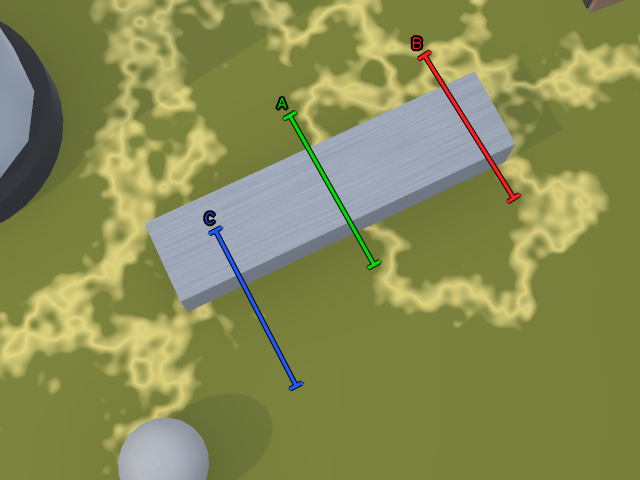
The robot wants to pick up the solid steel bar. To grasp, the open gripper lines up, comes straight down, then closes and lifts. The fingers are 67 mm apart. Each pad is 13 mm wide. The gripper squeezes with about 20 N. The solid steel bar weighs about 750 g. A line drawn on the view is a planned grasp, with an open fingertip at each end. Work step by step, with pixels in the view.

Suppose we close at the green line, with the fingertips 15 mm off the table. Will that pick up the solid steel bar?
Open fingertips: (289, 115) and (374, 264)
Way in: clear.
The fingers overlap it by 7 mm from their tips.
Width at the pads: 32 mm
Once gripped, the pads press on it head-on.
Weight: about 750 g
Center of mass: (331, 191), 1 mm horizontally from the middle of where it's gripped
The pads can hold that.
Answer: Yes
